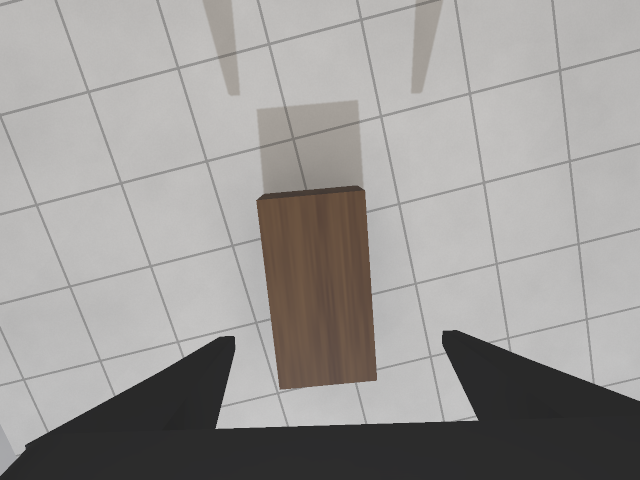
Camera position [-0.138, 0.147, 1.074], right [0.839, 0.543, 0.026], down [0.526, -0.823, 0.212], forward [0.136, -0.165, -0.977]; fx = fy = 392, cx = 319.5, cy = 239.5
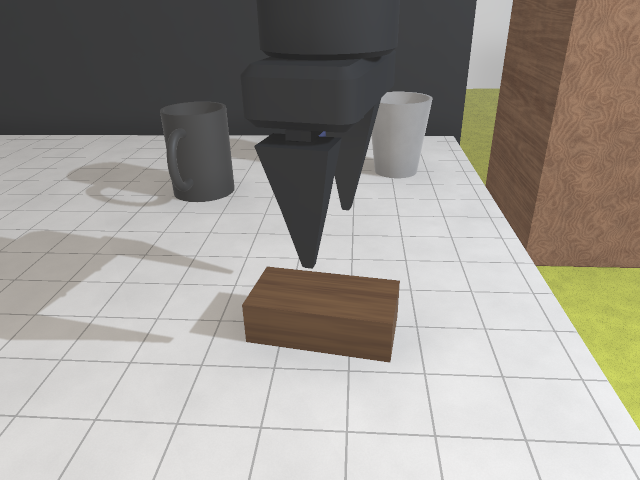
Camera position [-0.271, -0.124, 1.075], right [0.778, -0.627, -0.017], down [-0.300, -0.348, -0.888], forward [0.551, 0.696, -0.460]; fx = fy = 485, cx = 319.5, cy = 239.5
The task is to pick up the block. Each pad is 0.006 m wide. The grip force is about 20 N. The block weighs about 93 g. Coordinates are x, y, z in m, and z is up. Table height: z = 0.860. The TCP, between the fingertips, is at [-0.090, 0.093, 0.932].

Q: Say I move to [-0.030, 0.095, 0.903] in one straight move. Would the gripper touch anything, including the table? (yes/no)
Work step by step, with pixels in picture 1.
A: Path of the gripper's tip: [339, 339] to [439, 369]
Height above the table: 0.072 m to 0.043 m
Nothing is in the way.
Answer: no
